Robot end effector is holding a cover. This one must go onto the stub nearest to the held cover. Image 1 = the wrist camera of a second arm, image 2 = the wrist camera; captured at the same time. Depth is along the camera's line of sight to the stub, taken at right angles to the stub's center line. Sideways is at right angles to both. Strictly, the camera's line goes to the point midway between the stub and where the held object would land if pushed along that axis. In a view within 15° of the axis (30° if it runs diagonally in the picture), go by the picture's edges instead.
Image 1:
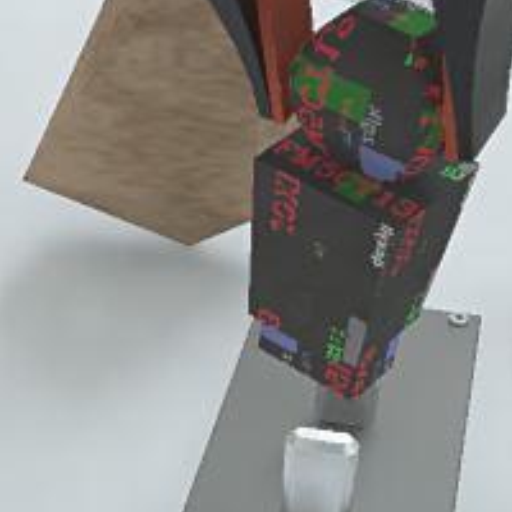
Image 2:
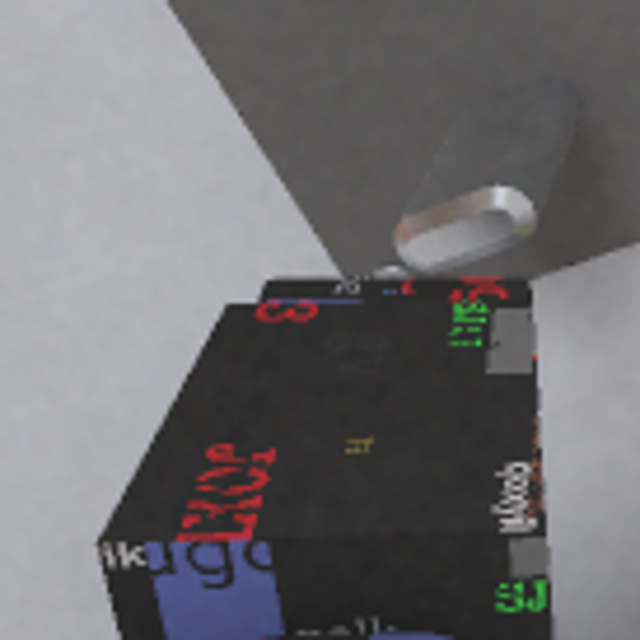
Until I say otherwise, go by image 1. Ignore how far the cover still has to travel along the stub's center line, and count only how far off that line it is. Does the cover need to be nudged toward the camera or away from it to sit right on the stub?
Away from it
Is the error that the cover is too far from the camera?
No
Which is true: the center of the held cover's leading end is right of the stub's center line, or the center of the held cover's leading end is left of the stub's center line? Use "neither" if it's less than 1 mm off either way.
left
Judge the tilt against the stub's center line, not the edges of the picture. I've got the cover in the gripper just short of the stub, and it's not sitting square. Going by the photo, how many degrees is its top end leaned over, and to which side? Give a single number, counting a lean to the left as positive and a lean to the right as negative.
-5°
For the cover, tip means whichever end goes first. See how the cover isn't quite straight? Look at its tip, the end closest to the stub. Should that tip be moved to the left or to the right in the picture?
Right
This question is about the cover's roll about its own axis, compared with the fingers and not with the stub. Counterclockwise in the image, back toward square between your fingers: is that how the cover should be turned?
Yes
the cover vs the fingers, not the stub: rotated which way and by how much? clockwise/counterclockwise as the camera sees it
clockwise, 6°
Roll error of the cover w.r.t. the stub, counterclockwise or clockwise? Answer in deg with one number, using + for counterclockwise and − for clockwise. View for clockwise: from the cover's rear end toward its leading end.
-25
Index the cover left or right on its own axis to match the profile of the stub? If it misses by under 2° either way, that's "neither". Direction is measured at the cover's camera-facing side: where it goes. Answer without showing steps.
right
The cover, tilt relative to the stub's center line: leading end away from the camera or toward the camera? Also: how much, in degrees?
away, 7°
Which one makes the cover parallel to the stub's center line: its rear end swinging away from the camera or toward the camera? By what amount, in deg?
away, 7°
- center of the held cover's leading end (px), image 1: (324, 357)
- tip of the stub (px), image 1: (323, 435)
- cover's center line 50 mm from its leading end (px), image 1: (380, 104)
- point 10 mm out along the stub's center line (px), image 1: (328, 390)
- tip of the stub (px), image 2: (461, 237)
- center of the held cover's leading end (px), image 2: (406, 344)
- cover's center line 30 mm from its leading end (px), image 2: (366, 579)
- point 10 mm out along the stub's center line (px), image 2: (435, 288)
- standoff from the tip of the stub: 17.5 mm
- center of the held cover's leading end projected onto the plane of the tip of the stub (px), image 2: (452, 249)
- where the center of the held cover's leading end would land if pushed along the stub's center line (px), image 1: (315, 437)
